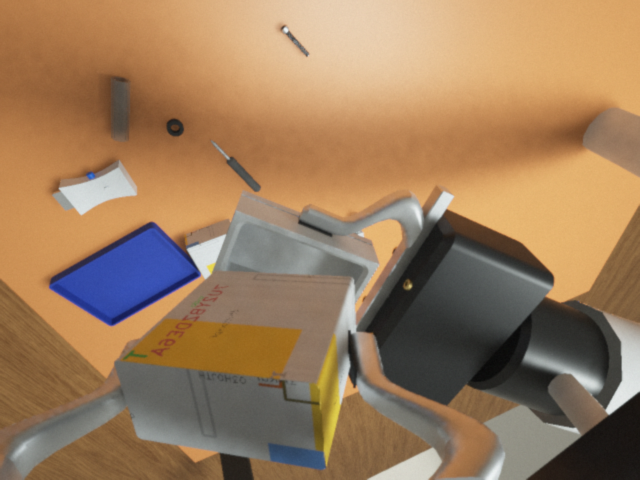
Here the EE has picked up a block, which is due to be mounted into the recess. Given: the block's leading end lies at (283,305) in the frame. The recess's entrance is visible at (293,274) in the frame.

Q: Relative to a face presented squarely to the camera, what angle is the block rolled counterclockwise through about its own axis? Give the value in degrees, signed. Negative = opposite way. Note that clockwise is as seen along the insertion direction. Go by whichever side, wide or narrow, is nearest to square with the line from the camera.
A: +33
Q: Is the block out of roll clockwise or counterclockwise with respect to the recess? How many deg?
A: Counterclockwise, 29°
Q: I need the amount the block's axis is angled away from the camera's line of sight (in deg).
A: 37°
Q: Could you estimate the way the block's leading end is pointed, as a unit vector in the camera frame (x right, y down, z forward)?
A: [0.23, -0.36, 0.90]
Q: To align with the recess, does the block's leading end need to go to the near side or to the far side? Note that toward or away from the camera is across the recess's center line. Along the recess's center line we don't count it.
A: Far side
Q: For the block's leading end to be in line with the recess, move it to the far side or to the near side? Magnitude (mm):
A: Far side, 1.7 mm
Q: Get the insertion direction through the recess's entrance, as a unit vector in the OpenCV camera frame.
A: [-0.04, -0.48, 0.88]
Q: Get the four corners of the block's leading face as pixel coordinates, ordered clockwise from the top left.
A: (212,270), (354,276), (356,341), (223,330)
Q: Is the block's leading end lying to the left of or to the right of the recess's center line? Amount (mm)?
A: Left, 3.4 mm
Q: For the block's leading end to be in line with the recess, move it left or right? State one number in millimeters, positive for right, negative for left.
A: +3.4
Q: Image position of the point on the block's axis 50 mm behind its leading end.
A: (223,403)
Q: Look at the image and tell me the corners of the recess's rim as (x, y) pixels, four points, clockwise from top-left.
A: (242,223), (366,269), (337,317), (220,279)
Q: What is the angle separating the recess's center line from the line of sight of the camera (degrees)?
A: 34°
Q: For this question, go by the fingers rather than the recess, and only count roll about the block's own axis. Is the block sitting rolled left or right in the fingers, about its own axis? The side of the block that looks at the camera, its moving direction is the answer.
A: Left
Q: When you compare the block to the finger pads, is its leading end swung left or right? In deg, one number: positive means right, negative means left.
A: +16
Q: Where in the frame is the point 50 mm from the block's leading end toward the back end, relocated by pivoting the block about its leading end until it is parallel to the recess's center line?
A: (275,423)
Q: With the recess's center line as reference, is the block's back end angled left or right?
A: Left
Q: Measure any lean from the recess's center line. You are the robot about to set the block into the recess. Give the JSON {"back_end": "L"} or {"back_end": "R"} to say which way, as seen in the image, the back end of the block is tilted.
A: {"back_end": "L"}
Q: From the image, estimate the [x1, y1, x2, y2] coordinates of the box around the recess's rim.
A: [220, 223, 366, 317]
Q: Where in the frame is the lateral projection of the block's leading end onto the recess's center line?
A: (292,309)
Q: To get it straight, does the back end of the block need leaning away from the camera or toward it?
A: Away from the camera
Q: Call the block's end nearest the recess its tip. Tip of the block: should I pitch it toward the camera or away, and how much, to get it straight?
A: Toward, 6°
